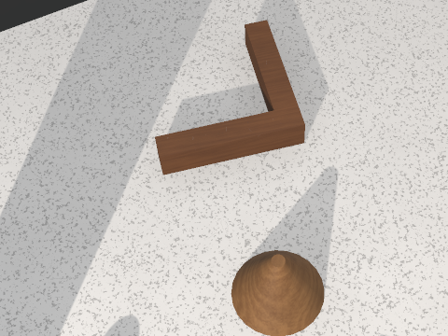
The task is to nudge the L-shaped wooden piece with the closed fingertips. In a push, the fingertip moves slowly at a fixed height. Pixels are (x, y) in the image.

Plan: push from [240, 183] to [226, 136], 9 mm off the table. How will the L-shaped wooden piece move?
It slides, and turns clockwise by about 10° (seen from above).
